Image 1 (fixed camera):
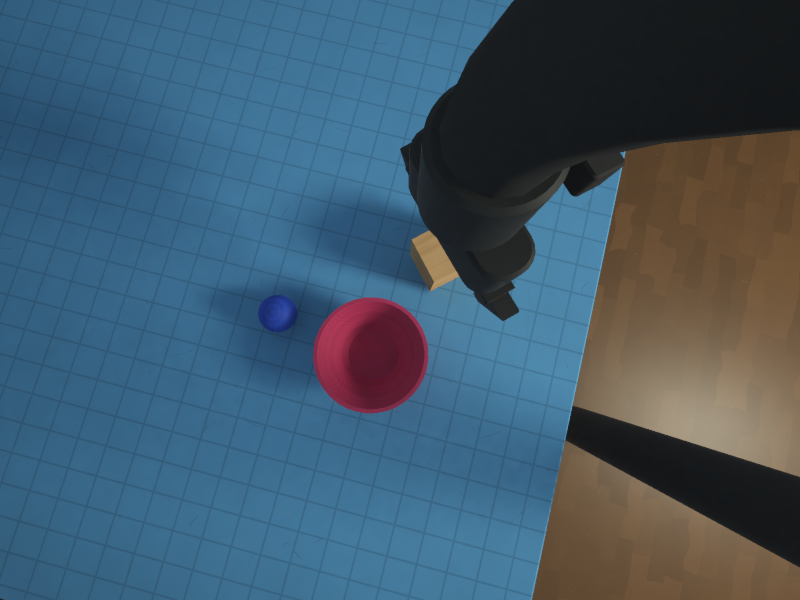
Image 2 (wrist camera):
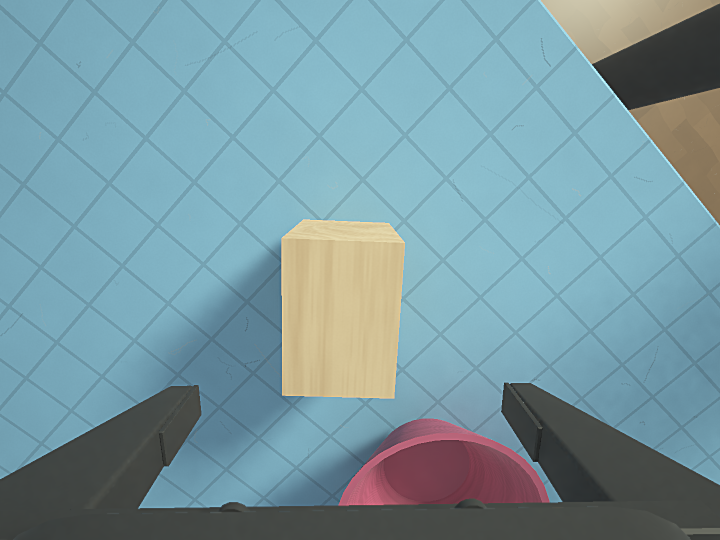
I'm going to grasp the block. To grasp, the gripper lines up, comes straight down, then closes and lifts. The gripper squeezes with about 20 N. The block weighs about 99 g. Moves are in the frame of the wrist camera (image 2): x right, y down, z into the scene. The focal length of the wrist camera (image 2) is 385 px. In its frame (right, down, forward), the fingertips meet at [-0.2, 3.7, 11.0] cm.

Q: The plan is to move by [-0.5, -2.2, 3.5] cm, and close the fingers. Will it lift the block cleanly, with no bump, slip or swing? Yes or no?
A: Yes
